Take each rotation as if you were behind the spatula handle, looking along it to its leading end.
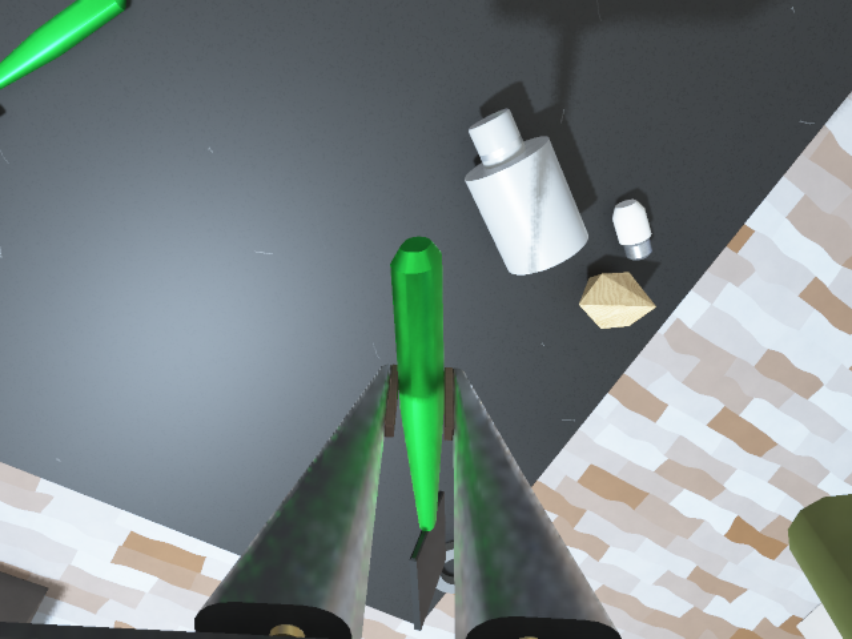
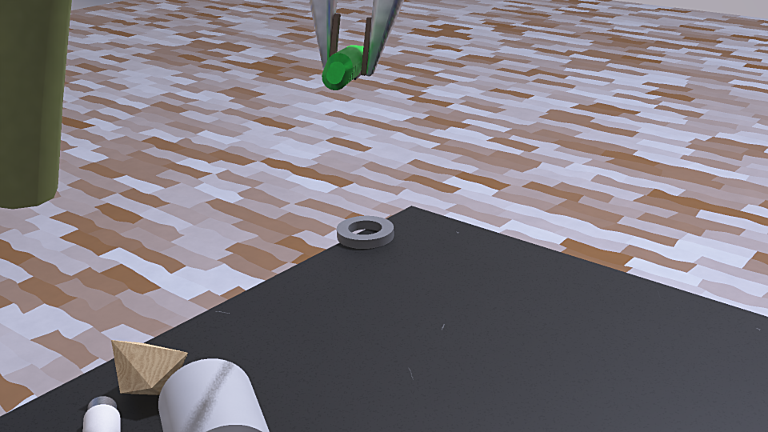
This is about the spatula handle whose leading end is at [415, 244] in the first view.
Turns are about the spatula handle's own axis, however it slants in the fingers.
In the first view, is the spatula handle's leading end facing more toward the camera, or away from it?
Toward
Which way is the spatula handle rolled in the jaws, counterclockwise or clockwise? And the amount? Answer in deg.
Counterclockwise, 17°
